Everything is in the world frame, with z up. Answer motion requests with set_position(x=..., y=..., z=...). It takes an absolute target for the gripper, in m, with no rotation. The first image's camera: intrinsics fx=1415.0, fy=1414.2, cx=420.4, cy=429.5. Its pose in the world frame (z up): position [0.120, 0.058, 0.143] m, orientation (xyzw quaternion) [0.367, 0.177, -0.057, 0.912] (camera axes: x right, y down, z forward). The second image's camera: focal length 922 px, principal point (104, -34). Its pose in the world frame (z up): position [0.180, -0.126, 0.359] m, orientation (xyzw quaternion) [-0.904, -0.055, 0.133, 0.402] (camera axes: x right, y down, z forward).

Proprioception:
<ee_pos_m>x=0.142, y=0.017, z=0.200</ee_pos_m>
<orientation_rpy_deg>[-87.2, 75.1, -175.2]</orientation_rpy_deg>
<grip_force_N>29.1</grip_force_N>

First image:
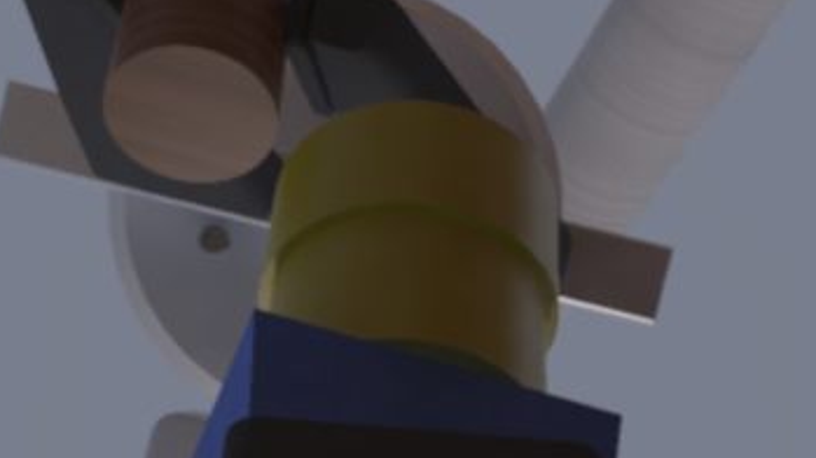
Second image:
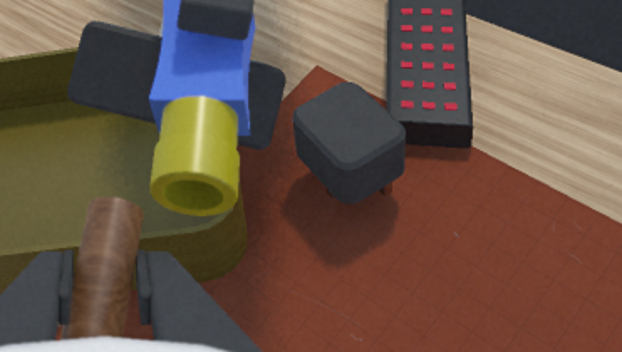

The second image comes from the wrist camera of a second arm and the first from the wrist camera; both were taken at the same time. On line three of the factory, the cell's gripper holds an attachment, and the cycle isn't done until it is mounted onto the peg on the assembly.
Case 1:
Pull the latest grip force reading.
29.1 N
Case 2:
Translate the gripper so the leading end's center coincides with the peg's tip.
set_position(x=0.127, y=0.011, z=0.202)
